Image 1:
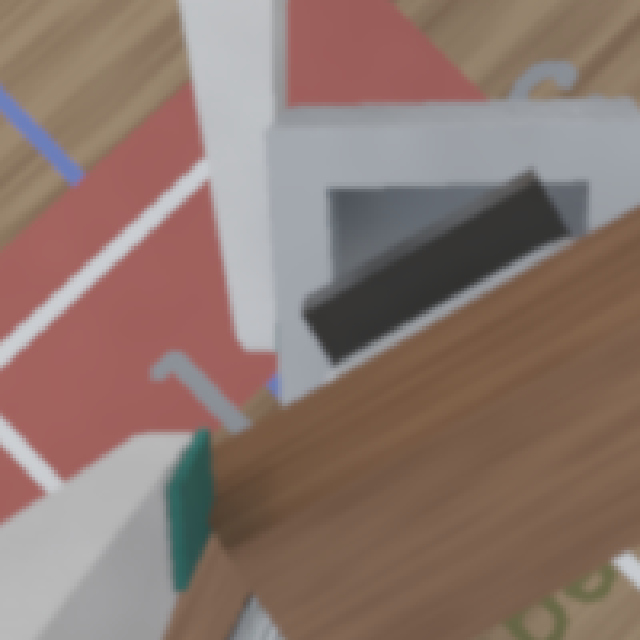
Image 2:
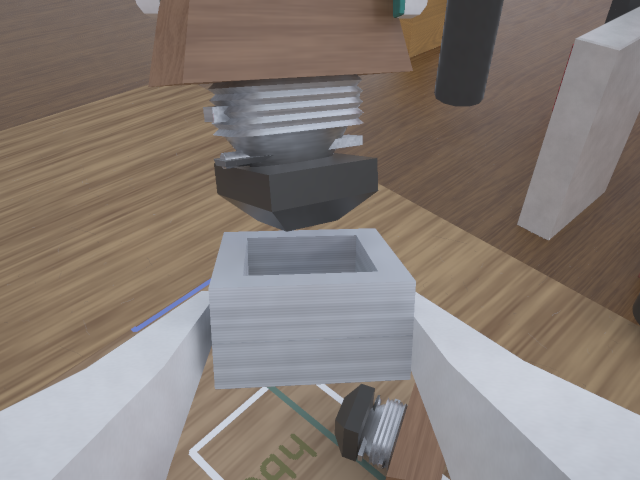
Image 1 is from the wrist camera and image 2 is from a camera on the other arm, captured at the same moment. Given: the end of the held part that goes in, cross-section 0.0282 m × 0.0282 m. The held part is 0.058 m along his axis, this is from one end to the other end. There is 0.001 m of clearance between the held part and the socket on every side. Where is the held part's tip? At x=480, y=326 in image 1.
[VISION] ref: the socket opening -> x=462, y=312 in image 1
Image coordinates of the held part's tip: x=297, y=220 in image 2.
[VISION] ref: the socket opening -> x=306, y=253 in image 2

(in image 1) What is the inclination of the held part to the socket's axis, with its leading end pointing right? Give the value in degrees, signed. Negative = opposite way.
-3

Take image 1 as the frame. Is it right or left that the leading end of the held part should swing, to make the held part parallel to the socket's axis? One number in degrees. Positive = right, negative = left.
3

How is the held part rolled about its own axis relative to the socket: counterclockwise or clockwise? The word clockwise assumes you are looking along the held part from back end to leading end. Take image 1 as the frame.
Counterclockwise

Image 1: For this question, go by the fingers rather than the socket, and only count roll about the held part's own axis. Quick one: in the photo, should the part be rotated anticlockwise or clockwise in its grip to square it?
It should be rotated clockwise in its grip.

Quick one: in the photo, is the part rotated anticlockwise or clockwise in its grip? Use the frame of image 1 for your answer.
It's rotated anticlockwise in its grip.

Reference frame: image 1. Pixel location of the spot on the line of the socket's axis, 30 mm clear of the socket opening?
x=456, y=381

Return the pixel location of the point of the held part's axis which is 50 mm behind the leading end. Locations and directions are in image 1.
x=509, y=472

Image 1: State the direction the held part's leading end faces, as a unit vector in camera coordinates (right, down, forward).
[-0.08, -0.25, 0.97]

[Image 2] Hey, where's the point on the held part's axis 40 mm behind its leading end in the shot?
x=284, y=46

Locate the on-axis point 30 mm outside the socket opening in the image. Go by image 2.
x=305, y=130

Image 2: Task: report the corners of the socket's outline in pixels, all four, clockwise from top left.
x=247, y=238, x=356, y=235, x=378, y=271, x=242, y=275

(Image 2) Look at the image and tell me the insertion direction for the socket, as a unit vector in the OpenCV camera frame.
[0.00, 0.96, 0.29]

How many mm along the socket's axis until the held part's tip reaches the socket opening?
8.5 mm

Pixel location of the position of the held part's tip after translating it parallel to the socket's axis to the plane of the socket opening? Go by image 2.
x=297, y=253

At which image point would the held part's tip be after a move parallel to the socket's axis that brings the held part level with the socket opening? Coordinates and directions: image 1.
x=480, y=309
